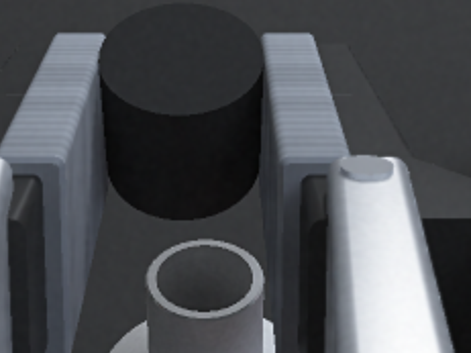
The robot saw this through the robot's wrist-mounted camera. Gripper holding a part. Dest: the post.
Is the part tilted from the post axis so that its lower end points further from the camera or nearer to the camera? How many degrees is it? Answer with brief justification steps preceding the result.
Lower end at (183, 162)
10 mm back along its center line: (182, 105)
If it were straight, that would be at (182, 95)
The difference has a component of 8.8 px nearer to the camera
At about 4.58 px/mm, that's 8.8 / 4.58 = 1.9 mm
Its top leans asin(1.9 / 10) = 11° that way, so its lower end points further from the camera
Final answer: Further, 11 degrees
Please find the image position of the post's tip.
(204, 277)
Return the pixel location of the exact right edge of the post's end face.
(263, 275)
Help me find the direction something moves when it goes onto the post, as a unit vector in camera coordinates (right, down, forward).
[0.01, 0.88, 0.47]
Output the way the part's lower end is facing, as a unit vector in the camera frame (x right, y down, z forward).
[0.00, 0.78, 0.63]
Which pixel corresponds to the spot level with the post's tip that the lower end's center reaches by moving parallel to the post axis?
(186, 272)
